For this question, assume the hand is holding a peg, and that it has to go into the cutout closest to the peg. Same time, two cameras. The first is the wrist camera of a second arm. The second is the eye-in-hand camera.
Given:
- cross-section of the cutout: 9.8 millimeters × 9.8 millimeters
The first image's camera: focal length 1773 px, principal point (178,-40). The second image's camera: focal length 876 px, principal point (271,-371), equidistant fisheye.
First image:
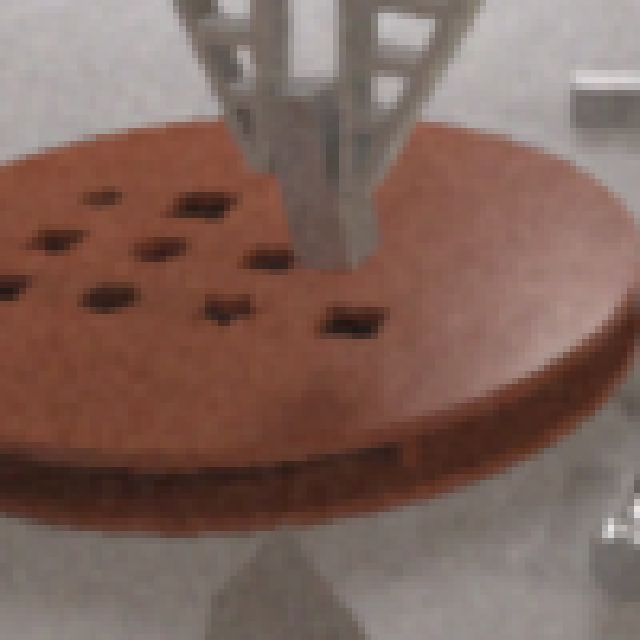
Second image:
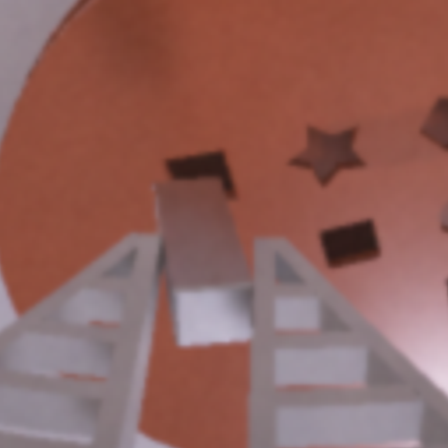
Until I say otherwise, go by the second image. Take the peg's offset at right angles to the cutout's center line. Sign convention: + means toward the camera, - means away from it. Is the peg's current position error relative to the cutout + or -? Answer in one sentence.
The error is +.
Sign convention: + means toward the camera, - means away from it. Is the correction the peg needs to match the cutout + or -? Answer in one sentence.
The correction is -.
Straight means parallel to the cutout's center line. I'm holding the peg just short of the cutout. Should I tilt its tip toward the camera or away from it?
Toward the camera.
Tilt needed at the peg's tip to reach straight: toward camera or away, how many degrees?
Toward, 4°
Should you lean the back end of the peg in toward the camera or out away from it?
away
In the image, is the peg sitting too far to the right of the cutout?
No
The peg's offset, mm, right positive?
-2 mm
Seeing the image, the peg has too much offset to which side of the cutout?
The left
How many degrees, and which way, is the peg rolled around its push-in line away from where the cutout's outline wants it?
12° clockwise.
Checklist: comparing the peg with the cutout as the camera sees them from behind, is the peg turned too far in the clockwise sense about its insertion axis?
Yes
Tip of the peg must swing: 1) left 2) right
2
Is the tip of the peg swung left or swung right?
It's swung left.
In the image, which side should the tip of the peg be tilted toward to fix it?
Right
